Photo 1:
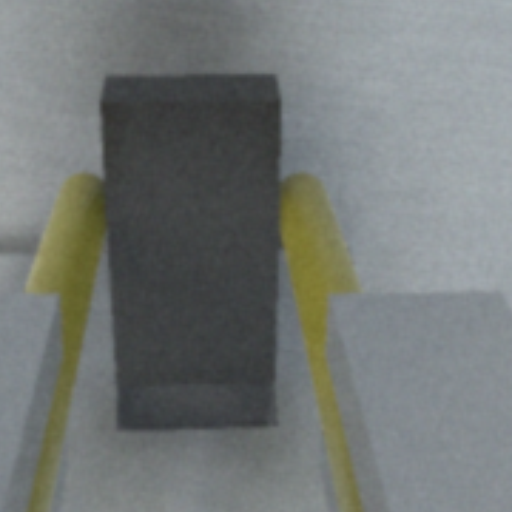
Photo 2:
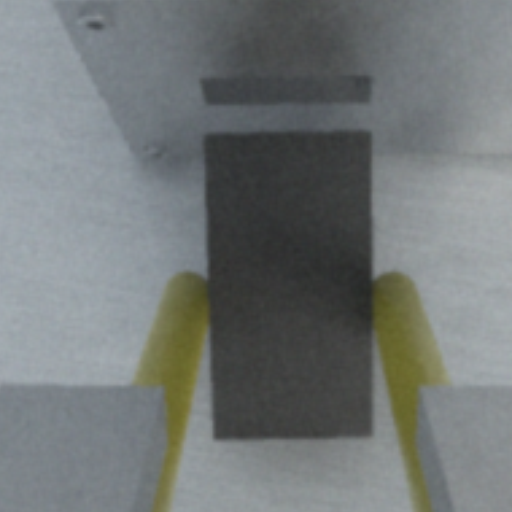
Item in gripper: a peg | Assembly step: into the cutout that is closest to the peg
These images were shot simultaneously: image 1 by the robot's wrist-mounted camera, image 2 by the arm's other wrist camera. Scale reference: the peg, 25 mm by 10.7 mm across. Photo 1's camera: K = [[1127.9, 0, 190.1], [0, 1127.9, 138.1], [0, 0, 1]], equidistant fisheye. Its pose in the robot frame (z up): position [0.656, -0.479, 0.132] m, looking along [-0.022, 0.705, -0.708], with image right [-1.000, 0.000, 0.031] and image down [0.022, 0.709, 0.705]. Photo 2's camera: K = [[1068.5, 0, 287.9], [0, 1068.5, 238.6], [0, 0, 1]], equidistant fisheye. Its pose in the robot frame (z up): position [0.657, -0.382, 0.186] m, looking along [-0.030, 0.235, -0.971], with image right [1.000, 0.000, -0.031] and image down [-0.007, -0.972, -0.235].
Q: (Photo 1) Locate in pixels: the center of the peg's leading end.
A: (195, 365)
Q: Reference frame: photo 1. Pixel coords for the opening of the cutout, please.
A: (196, 399)
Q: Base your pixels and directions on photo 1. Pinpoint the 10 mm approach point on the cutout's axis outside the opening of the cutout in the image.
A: (196, 365)
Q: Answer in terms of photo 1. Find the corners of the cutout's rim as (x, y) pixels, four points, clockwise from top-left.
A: (117, 371), (273, 367), (278, 426), (116, 431)
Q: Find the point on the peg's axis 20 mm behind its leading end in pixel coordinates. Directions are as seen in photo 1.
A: (193, 256)
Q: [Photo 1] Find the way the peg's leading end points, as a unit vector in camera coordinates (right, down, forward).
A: [0.02, 0.92, 0.40]
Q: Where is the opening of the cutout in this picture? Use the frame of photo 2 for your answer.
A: (286, 90)
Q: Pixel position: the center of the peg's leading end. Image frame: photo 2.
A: (287, 132)
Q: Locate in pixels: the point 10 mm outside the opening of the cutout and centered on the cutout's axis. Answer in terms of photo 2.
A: (286, 153)
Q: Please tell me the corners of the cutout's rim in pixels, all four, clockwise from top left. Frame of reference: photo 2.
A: (198, 78), (373, 75), (370, 103), (206, 105)
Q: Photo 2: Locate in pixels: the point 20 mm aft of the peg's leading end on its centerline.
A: (289, 260)
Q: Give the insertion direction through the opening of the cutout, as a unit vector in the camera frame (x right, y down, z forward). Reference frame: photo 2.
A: [0.00, -0.97, 0.24]
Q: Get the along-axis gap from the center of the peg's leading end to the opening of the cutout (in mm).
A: 6
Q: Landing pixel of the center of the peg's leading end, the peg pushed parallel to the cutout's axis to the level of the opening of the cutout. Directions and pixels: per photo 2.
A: (287, 98)
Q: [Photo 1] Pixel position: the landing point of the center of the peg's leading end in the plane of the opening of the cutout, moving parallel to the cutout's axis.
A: (195, 383)
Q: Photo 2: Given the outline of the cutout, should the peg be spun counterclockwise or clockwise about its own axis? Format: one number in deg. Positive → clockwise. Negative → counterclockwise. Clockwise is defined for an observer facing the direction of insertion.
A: -2
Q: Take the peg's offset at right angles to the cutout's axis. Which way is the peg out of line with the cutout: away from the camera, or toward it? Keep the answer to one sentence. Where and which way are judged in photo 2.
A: It is out of line away from the camera.
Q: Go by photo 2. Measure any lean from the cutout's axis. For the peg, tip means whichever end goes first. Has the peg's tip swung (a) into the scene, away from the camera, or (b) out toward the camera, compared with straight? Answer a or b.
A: b
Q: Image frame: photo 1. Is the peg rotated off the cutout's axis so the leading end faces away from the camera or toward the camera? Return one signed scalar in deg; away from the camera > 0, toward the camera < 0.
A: -21
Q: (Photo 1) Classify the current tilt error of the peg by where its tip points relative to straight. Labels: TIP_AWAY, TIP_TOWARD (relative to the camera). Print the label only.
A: TIP_TOWARD
